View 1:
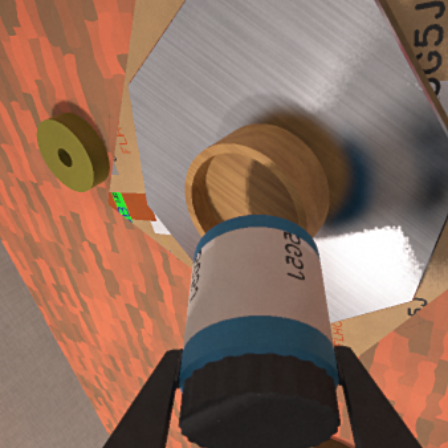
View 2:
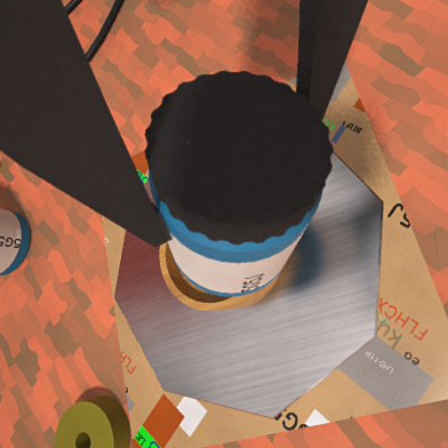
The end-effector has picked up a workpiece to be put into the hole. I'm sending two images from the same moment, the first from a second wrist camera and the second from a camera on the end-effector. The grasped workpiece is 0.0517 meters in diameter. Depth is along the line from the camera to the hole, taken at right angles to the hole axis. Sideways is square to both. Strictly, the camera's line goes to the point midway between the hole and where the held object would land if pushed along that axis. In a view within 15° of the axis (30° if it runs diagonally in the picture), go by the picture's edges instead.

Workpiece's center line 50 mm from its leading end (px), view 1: (258, 365)
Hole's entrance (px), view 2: (210, 248)
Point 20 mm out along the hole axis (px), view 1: (217, 237)
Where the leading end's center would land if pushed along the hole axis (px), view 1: (271, 244)
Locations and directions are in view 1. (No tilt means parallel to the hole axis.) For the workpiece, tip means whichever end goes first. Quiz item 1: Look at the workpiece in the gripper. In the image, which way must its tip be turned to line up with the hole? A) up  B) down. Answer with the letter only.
B
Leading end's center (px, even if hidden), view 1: (256, 260)
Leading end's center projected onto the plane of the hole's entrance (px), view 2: (243, 243)
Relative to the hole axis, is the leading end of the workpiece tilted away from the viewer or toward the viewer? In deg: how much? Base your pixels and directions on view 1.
Away, 12°
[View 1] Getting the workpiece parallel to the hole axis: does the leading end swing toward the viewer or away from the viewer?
Toward
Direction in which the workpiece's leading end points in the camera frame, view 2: [-0.14, 0.40, 0.90]
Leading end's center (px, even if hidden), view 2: (231, 239)
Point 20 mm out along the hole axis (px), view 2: (188, 242)
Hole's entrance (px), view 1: (242, 214)
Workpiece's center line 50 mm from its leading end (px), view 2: (237, 183)
